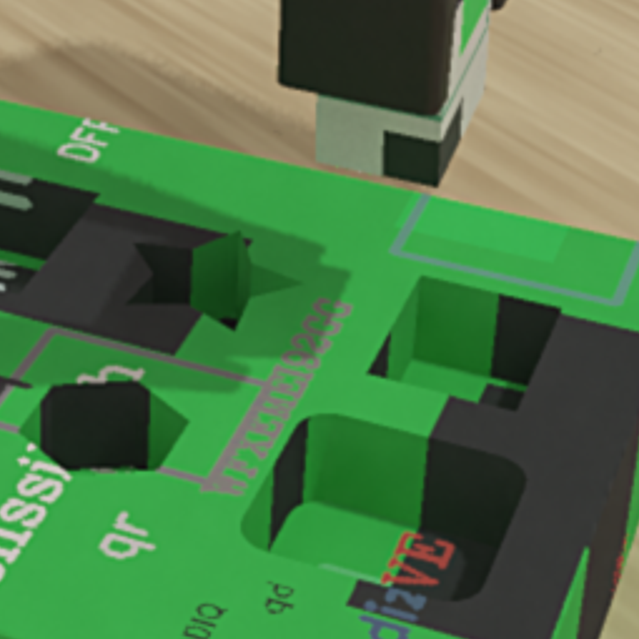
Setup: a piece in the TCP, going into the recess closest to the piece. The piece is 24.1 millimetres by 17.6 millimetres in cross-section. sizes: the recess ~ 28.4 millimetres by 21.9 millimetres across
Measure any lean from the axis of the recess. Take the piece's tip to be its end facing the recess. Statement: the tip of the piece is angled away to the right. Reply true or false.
true
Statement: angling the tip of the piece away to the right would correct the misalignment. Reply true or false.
false
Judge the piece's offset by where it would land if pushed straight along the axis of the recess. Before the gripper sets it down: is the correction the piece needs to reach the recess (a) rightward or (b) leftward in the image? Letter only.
a
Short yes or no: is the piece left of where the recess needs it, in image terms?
Yes
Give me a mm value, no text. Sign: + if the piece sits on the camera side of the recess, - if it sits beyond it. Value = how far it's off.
-2.9
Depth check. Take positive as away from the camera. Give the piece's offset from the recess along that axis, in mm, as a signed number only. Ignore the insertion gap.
+2.9
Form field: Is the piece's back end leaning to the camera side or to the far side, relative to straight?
The back end leans 8° to the camera side.
